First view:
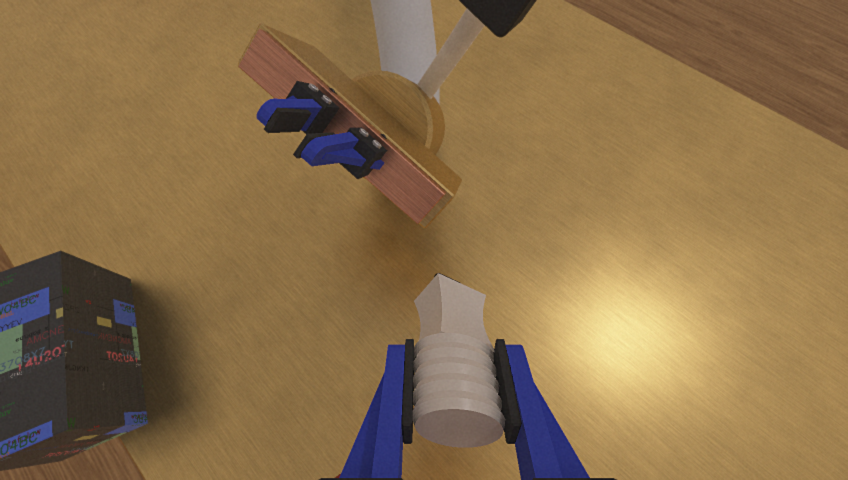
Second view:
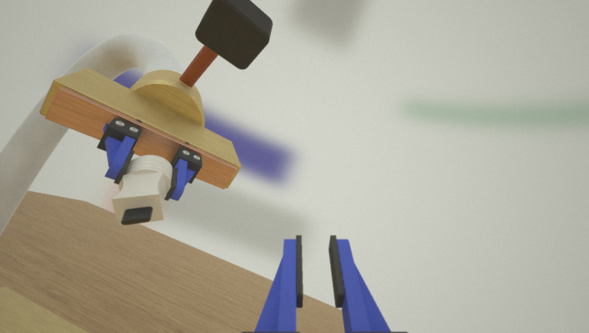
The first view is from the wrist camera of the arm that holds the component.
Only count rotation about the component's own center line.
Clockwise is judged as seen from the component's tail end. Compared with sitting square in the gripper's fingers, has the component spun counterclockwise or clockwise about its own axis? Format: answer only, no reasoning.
Clockwise

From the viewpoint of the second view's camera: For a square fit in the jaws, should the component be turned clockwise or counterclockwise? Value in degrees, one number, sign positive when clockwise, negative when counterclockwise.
32

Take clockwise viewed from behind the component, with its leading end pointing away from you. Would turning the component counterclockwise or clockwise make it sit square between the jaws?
Counterclockwise
